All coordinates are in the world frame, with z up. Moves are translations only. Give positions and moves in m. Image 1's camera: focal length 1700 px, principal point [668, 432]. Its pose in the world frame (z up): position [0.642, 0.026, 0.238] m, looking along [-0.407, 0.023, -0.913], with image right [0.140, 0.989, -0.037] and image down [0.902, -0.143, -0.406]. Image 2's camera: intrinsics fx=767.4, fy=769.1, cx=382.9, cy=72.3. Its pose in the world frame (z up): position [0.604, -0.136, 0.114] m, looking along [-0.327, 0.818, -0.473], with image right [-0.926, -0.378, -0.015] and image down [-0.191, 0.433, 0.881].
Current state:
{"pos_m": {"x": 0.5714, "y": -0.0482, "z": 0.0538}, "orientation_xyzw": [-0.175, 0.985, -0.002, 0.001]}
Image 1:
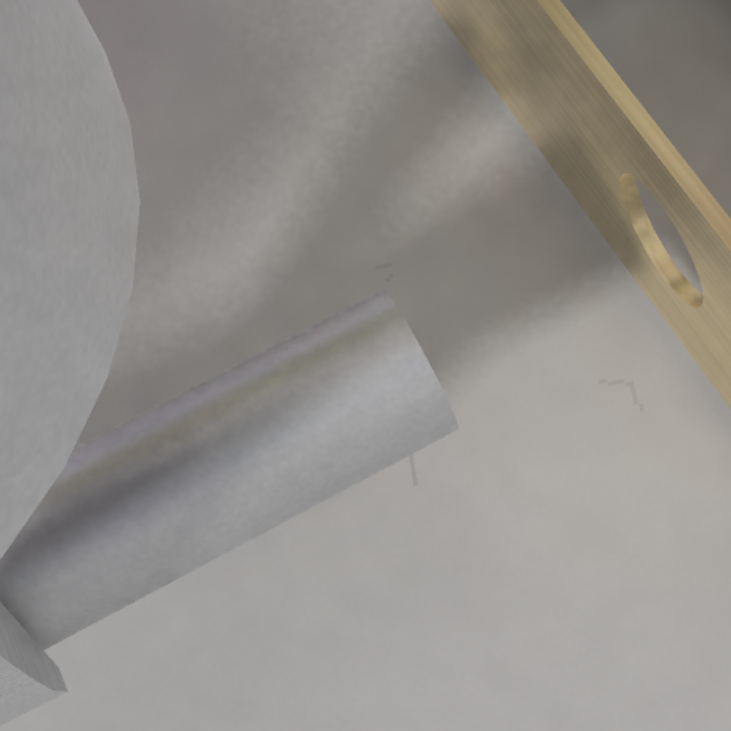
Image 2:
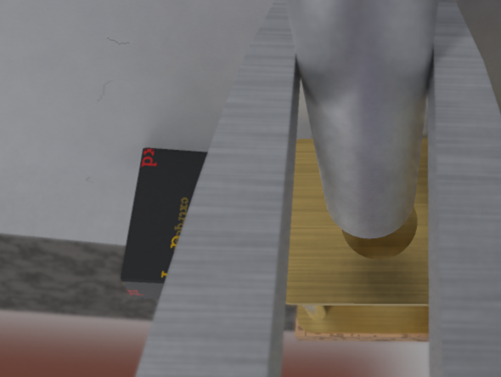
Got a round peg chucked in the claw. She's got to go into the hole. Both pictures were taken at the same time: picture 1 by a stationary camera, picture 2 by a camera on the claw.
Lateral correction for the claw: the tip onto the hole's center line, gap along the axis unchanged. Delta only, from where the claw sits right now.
{"x": 0.0000, "y": 0.0000, "z": -0.0046}
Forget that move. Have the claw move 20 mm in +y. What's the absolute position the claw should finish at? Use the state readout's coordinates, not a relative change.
{"x": 0.5714, "y": -0.0282, "z": 0.0538}
